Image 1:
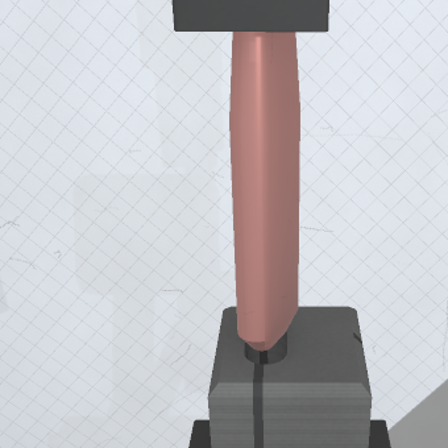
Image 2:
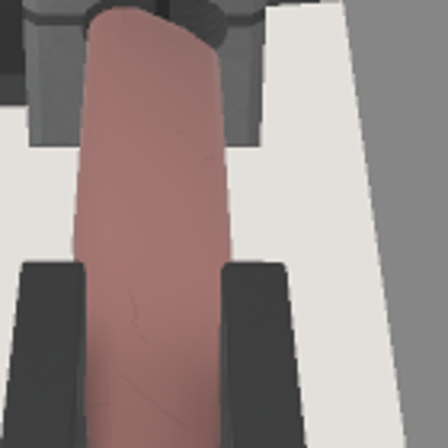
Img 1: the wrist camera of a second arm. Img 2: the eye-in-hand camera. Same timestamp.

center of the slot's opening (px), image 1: (266,337)
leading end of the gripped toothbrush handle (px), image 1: (269,336)
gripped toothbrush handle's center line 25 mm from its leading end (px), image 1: (267,215)
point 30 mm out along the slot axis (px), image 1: (263,188)
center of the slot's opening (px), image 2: (154,27)
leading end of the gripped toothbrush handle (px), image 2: (154,32)
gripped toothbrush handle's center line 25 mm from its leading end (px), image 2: (153,156)
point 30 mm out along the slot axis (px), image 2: (155,179)
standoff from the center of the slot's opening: 0.2 mm
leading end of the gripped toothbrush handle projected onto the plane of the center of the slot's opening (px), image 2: (154,31)
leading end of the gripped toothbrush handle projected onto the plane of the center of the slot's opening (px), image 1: (269,337)
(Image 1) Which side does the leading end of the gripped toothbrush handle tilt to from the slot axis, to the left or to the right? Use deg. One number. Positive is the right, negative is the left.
0
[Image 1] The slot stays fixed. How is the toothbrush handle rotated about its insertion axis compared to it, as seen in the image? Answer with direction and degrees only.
clockwise 26 degrees
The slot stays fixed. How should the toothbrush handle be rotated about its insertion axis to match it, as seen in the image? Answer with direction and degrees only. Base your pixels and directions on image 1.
counterclockwise 26 degrees
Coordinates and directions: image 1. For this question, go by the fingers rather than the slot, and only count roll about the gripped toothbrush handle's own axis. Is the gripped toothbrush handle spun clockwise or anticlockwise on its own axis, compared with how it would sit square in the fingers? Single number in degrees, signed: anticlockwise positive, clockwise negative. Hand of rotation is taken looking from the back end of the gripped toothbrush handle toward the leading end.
-26
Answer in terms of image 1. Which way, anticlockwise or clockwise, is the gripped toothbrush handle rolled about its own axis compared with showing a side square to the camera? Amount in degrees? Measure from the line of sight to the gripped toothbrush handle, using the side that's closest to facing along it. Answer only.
28 deg clockwise
